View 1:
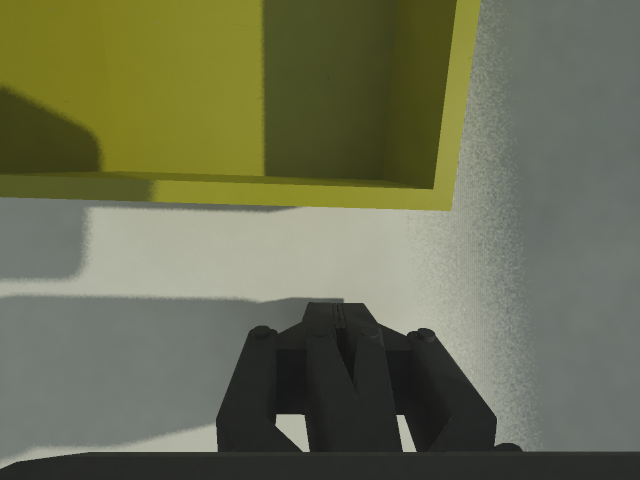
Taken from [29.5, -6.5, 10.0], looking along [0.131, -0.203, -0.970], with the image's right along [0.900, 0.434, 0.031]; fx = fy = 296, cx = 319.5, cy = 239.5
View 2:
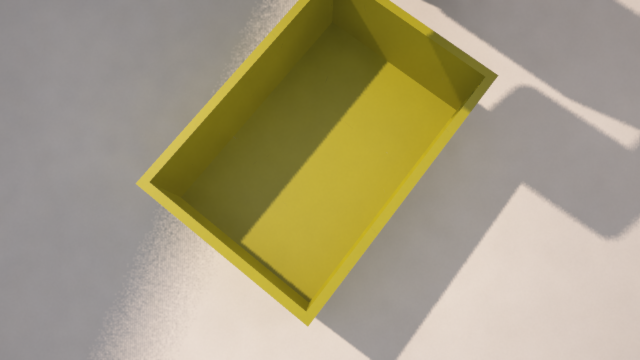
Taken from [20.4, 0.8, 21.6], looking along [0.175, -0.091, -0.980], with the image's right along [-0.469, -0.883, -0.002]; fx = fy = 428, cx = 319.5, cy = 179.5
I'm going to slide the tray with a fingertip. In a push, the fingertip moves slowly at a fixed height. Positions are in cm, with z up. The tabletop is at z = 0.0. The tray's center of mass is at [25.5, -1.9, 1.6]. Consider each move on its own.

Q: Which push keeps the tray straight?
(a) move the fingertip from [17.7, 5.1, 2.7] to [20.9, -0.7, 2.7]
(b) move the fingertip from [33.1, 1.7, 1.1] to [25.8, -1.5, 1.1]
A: (b)
